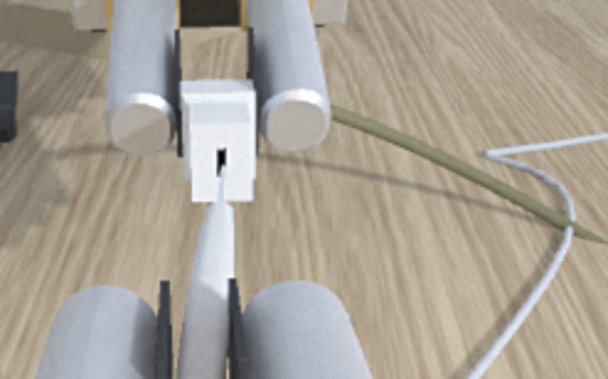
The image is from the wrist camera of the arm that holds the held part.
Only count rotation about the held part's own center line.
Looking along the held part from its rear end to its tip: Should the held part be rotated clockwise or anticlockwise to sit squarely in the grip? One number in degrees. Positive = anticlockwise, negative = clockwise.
2

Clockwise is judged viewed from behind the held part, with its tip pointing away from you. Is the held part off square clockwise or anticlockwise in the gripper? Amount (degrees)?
clockwise, 2°
